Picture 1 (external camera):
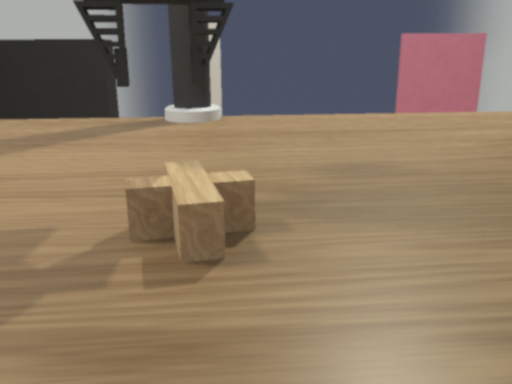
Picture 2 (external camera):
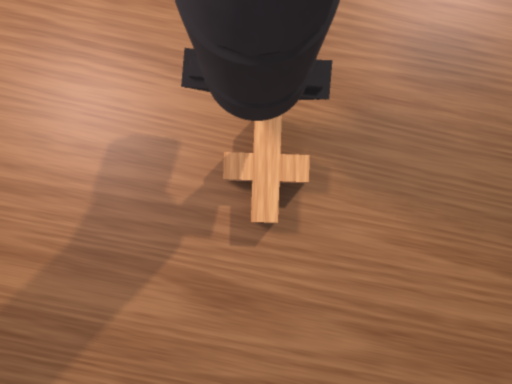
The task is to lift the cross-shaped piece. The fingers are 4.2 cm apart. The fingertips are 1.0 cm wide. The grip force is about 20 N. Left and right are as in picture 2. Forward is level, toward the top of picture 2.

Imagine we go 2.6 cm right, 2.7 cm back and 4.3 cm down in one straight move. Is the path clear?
Yes
